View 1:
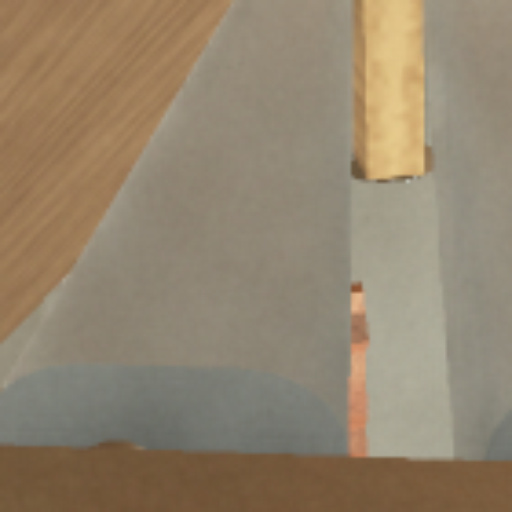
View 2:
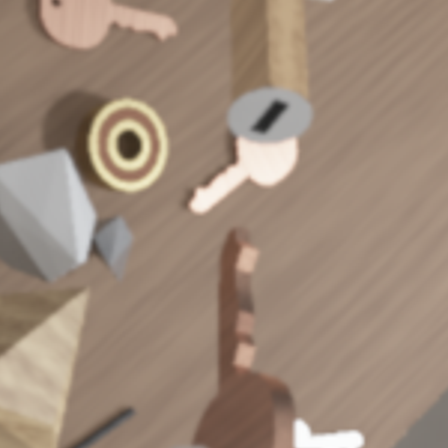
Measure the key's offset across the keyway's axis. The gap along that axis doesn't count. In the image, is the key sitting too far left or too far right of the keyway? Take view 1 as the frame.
Left
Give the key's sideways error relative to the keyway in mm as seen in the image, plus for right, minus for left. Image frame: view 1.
-4 mm
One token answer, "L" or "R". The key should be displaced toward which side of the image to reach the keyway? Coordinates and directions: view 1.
R
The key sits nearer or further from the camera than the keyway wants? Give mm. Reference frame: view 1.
Further, 5 mm.
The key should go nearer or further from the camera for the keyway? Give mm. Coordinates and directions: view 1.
Nearer, 5 mm.
